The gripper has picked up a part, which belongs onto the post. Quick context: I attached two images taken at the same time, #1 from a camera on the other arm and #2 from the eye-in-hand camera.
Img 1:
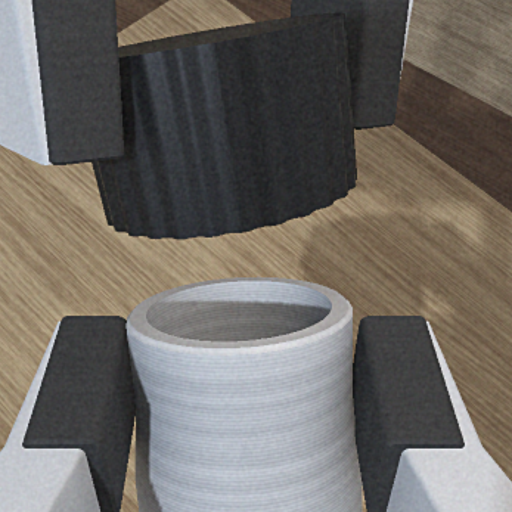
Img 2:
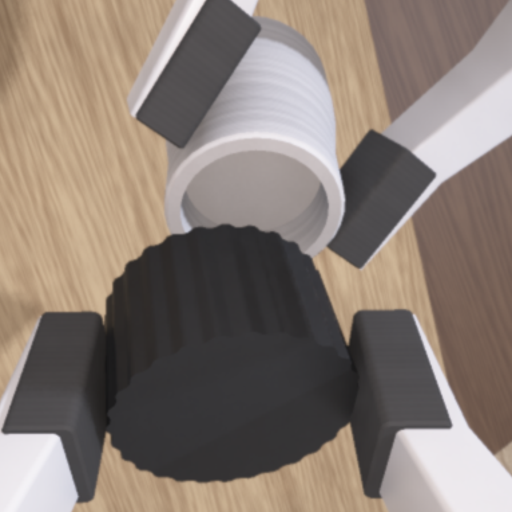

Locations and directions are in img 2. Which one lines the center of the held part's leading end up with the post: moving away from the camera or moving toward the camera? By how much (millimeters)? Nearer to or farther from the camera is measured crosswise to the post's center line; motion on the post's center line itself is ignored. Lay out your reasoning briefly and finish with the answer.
Img 2: leading end at [216, 312], post at [254, 215]
Img 1: leading end at [230, 194], post at [238, 307]
Let g be the gap along the axis, d the offset away from img 2's camera, and s the offset to the right in img 2
s ≈ -8.4 mm
In img 2 it looks 19.4 mm out along the axis: 0.63 g + 0.78 d + 0.04 s = 19.4
In img 1 it looks 20.7 mm out along the axis: 0.95 g + 0.25 d - 0.19 s = 20.7
Solving: g = 17.1 mm, d = 11.5 mm
Answer: toward, 11.5 mm
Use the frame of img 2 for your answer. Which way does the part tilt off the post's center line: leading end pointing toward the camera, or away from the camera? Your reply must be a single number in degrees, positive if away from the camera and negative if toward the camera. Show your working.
Leading end at [216, 312]
20 mm back along its center line: [231, 388]
If it were straight, that would be at [215, 391]
The difference has a component of 1.7 px toward the camera
At about 3.07 px/mm, that's 1.7 / 3.07 = 0.6 mm
Its rear end leans asin(0.6 / 20) = 2° that way, so its leading end points away from the camera
Answer: +2
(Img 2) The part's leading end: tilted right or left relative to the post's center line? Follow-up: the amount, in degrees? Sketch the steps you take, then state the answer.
Leading end at [216, 312]
20 mm back along its center line: [231, 388]
If it were straight, that would be at [215, 391]
The difference has a component of 15.9 px right
At about 5.35 px/mm, that's 15.9 / 5.35 = 3.0 mm
Its rear end leans asin(3.0 / 20) = 9° that way, so its leading end points left
Answer: left, 9°
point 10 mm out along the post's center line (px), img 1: [235, 250]
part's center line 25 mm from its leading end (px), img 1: [206, 46]
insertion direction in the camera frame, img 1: [0.05, 0.93, 0.35]
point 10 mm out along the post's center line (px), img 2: [256, 246]
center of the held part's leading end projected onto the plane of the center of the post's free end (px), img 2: [217, 256]
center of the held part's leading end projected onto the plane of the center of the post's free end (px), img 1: [236, 283]
